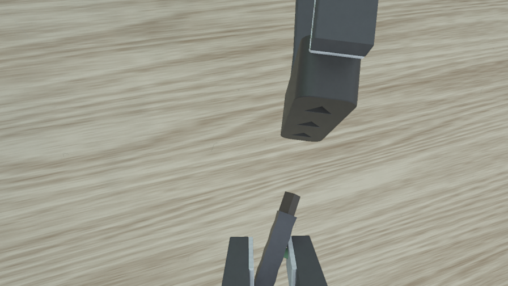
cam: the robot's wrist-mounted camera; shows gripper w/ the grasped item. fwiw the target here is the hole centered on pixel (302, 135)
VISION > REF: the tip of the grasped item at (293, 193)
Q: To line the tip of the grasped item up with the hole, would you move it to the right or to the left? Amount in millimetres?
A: 0.9 mm right

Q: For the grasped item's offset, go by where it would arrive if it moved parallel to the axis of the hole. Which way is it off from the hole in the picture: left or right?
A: Left

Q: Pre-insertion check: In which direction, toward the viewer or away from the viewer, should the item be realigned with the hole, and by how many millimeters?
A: Toward the viewer, 8.1 mm

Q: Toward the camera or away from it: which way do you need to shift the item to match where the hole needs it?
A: Toward

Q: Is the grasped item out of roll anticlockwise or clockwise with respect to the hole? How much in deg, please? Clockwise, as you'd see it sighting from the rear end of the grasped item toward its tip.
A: Unclear from this view: somewhere between 8° clockwise and 20° anticlockwise. A closer look or another angle would help.

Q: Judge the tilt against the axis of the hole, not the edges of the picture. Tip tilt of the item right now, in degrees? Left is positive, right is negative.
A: -13°
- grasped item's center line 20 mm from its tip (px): (275, 245)
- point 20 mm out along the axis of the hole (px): (296, 190)
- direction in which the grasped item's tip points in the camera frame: [0.34, -0.93, 0.15]
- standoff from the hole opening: 20.9 mm
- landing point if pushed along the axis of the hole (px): (299, 139)
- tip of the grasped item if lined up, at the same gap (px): (296, 192)
